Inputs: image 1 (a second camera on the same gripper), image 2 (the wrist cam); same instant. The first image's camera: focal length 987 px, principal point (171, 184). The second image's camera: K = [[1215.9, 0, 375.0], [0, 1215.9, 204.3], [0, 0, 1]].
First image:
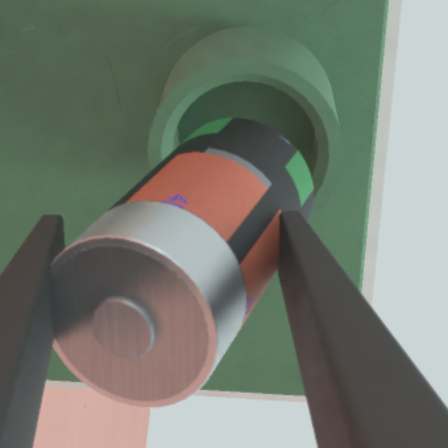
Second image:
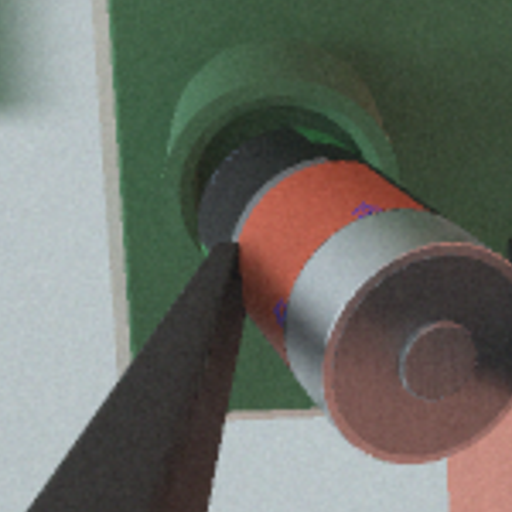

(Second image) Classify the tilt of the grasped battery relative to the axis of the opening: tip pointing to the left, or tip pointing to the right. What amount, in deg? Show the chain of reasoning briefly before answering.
Tip at (285, 215)
50 mm back along its center line: (435, 358)
If it were straight, that would be at (303, 385)
The difference has a component of 134.9 px to the right
At about 9.41 px/mm, that's 134.9 / 9.41 = 14.3 mm
Its rear end leans asin(14.3 / 50) = 17° that way, so its tip points to the left
So: left, 17 deg
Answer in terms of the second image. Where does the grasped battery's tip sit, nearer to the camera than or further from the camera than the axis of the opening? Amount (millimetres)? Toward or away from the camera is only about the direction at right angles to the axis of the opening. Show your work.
The second image: tip at (285, 215), opening at (282, 195)
The first image: tip at (242, 187), opening at (244, 154)
Let g be the gap along the axis, d the offset away from the second image's camera, and s the offset to the right in the second image
s ≈ 0.2 mm
In the second image it looks 2.9 mm out along the axis: 0.34 g + 0.94 d = 2.9
In the first image it looks 5.8 mm out along the axis: 0.34 g - 0.94 d + 0.1 s = 5.8
Solving: g = 12.8 mm, d = -1.5 mm
So: nearer, 1.5 mm
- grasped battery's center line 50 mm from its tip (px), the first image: (125, 325)
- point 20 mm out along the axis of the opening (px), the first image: (241, 194)
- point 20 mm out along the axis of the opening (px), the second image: (287, 244)
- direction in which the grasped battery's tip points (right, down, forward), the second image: [-0.38, -0.30, 0.87]
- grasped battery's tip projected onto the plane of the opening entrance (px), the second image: (282, 185)
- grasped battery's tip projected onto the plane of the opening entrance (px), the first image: (244, 162)
